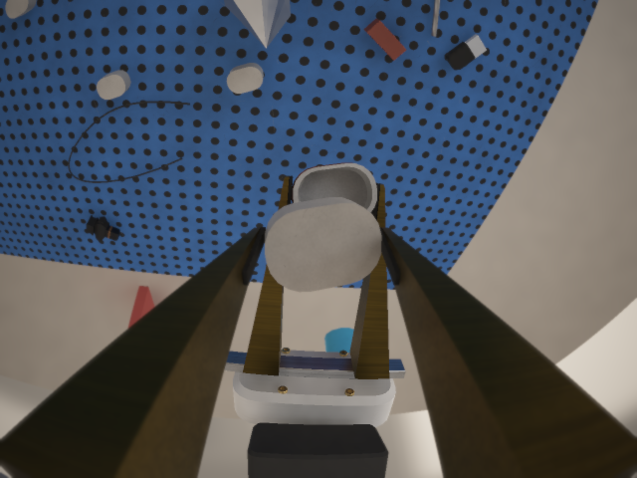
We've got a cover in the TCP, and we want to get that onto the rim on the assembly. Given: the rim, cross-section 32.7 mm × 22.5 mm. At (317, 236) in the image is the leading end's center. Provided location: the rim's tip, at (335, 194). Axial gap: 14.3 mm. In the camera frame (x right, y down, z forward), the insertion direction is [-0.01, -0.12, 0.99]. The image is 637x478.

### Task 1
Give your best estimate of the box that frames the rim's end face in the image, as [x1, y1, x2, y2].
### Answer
[293, 163, 377, 225]
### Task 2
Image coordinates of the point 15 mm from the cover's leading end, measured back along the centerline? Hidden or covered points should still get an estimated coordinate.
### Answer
(324, 248)
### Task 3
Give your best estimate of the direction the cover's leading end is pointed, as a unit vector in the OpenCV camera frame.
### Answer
[-0.15, -0.24, 0.96]
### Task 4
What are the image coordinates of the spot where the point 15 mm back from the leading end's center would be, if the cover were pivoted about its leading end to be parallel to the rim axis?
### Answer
(317, 242)
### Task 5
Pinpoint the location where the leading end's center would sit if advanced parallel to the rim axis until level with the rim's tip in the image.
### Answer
(317, 232)
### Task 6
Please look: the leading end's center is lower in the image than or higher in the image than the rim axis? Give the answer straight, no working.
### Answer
Lower
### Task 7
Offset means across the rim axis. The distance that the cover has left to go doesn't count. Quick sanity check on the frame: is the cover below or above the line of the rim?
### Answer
Below
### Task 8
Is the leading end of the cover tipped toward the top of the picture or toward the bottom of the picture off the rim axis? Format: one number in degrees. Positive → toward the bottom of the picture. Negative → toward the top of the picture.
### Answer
-7
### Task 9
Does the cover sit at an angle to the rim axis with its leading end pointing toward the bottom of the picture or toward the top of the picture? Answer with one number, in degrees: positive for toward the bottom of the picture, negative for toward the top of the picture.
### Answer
-7
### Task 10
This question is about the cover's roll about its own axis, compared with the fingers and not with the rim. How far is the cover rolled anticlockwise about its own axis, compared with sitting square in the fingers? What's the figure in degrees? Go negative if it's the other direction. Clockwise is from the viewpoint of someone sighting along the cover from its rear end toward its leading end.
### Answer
8
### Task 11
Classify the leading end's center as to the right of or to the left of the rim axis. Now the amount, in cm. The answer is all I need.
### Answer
Left, 0.69 cm
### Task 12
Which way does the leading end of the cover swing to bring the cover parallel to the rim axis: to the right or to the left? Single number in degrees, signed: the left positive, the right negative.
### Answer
-8
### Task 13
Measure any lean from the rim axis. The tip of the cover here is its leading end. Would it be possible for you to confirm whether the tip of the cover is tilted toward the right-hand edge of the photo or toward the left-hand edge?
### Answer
It is tilted toward the left-hand edge.
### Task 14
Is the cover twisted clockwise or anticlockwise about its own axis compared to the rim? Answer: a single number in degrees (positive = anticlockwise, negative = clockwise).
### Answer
1
